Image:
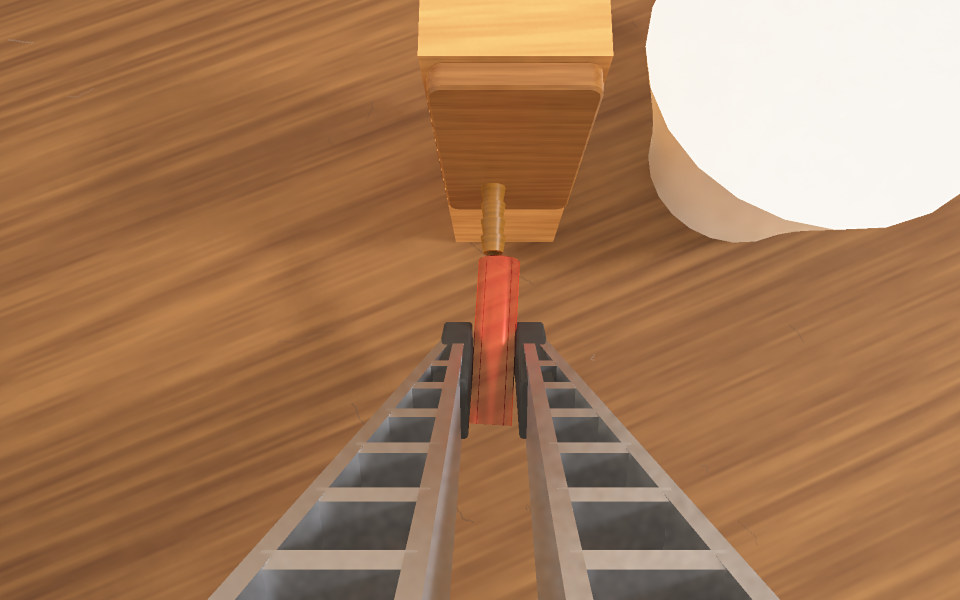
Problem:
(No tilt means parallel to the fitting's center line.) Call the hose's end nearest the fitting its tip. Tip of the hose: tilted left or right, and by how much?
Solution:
Right by 3°

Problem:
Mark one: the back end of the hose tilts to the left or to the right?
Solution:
left

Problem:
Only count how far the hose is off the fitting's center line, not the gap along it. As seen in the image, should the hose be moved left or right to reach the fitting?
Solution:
Left

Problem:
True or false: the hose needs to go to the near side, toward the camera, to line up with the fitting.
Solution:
True
